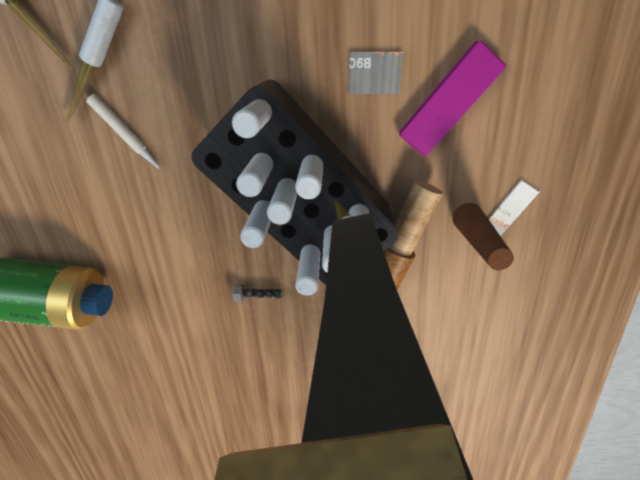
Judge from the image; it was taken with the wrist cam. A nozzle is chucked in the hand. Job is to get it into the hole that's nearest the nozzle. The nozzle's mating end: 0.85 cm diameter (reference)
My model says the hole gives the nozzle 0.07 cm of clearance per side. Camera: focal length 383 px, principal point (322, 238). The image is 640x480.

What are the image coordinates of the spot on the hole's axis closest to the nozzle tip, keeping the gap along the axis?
(336, 202)

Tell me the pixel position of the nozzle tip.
(336, 202)

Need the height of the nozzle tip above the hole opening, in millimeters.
20.3 mm

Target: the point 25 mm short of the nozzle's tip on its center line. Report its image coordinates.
(343, 215)

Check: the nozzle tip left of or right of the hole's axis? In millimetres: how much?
right, 0.2 mm

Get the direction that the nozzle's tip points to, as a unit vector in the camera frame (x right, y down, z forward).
[-0.10, -0.36, 0.93]

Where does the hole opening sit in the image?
(336, 189)

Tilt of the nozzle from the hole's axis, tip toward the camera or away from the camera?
away

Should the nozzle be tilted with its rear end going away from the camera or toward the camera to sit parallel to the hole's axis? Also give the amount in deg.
away, 5 deg

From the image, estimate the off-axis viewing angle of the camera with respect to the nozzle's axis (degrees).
17 deg

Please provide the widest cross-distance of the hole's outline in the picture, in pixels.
17 px

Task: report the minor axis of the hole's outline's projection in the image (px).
16 px

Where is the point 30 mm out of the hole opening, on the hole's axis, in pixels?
(336, 208)

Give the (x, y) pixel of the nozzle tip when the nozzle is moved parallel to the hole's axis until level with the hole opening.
(336, 189)

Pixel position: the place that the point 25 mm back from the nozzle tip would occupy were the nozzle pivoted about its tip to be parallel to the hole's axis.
(336, 220)
